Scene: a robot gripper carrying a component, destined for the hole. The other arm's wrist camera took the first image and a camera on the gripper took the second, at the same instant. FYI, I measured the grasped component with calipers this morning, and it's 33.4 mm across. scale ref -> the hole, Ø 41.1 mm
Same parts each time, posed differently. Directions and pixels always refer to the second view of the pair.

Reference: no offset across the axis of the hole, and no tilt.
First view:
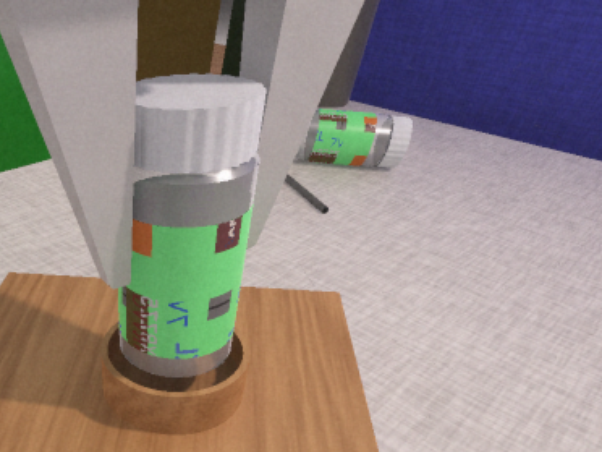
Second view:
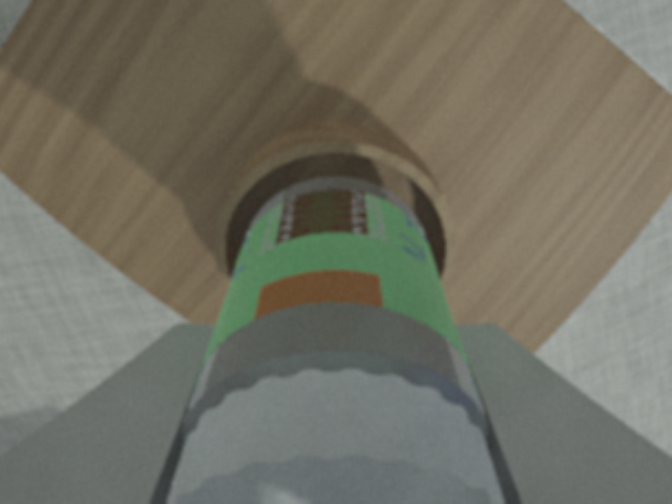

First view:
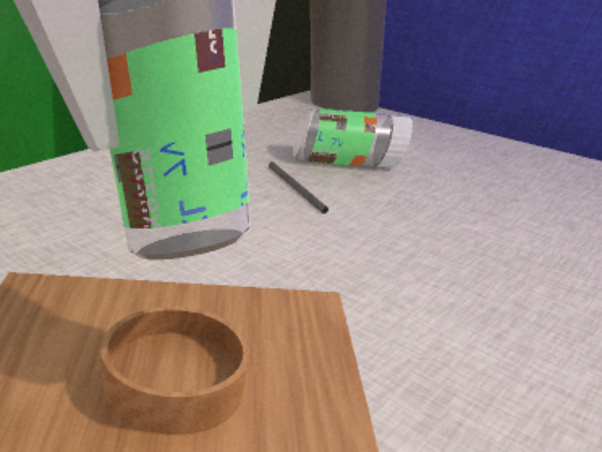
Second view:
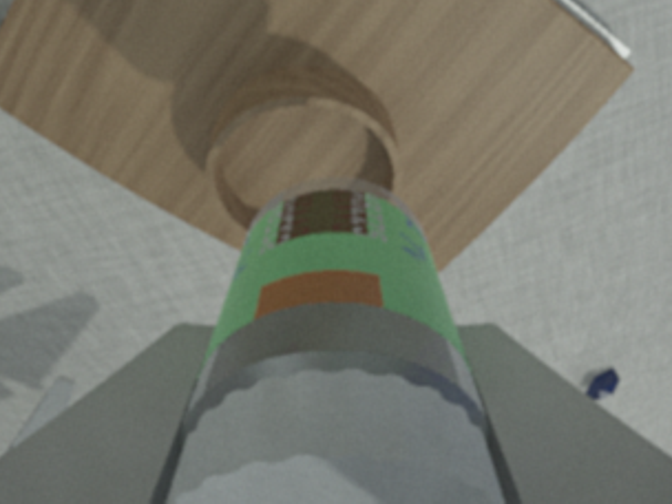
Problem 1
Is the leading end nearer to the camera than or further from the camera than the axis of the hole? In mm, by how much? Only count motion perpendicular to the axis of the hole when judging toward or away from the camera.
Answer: Nearer, 4.9 mm
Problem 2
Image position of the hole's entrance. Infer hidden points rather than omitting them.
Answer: (304, 182)

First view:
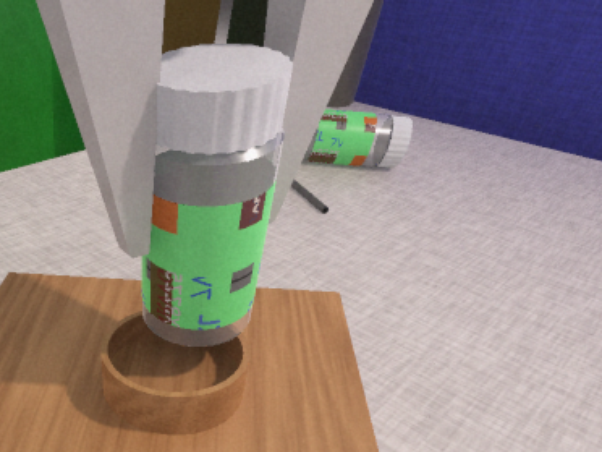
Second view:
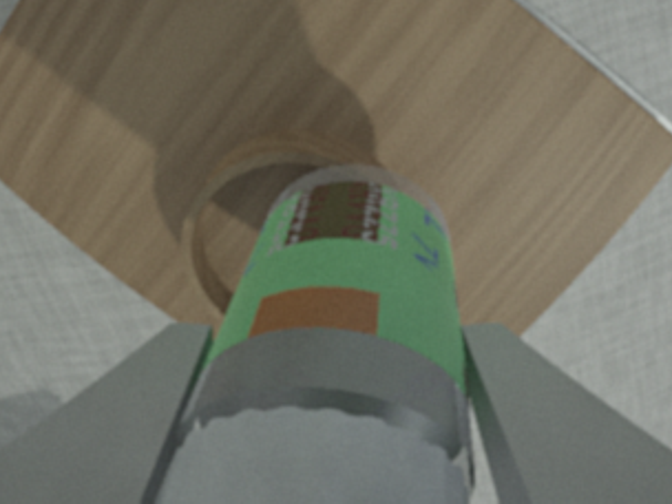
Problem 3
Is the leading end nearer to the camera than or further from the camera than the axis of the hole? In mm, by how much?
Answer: Nearer, 7.6 mm
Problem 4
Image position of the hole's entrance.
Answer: (295, 260)
